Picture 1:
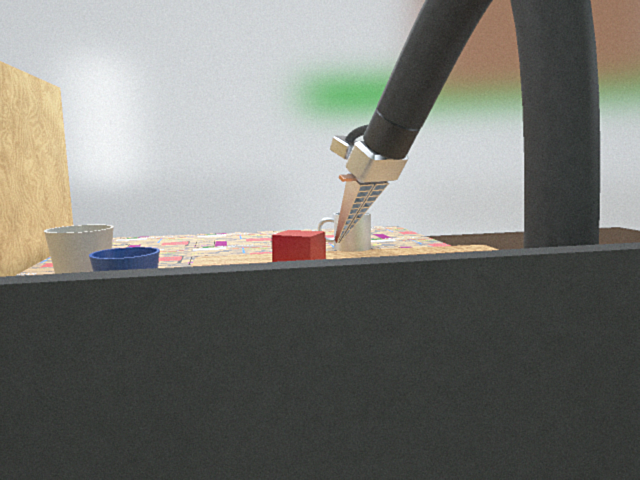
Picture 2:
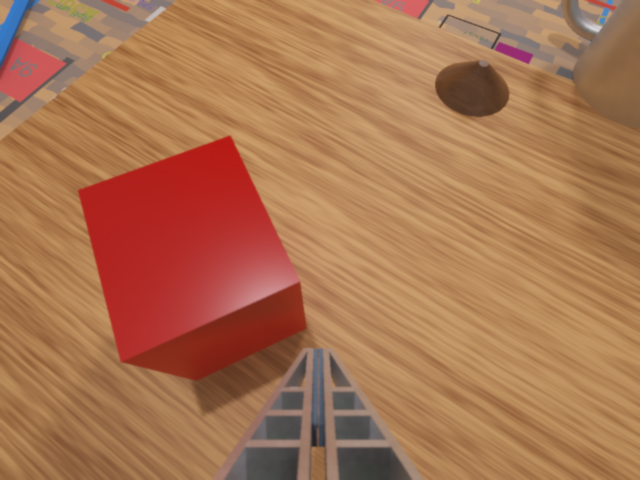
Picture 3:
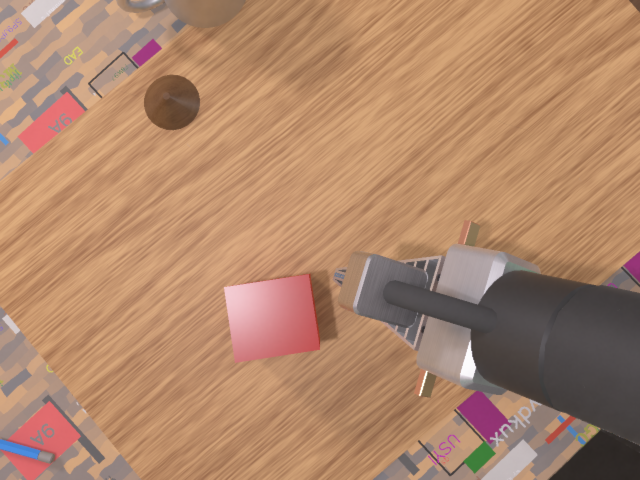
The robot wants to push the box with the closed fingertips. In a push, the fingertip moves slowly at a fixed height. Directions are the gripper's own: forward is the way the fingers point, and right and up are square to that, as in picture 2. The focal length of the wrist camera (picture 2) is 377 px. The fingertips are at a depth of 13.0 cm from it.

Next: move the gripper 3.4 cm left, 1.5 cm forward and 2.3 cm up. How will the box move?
It slides along with almost no turn.

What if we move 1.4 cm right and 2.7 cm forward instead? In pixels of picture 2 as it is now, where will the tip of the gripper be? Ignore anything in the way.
(351, 326)

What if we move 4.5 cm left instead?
(188, 356)

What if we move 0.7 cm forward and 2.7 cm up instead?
(318, 274)
